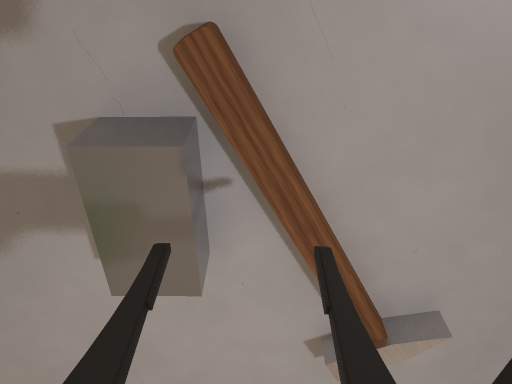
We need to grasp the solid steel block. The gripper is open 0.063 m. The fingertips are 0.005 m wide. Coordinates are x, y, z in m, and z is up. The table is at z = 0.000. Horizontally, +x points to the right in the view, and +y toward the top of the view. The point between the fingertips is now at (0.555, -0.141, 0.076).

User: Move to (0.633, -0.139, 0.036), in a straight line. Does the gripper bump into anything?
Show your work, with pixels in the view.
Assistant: Path of the gripper's tip: (242, 248) to (393, 196)
Height above the table: 0.076 m to 0.036 m
Nothing is in the way.
Answer: No.

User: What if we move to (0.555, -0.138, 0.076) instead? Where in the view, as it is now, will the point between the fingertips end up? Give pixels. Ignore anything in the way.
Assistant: (242, 242)

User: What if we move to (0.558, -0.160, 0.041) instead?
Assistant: (251, 232)

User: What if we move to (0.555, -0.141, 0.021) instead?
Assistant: (247, 184)

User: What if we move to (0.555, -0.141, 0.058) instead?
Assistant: (244, 223)

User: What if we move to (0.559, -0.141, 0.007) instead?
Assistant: (254, 172)

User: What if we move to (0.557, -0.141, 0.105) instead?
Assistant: (242, 298)

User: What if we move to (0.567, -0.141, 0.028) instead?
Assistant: (268, 190)

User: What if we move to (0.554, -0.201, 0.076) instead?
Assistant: (242, 336)
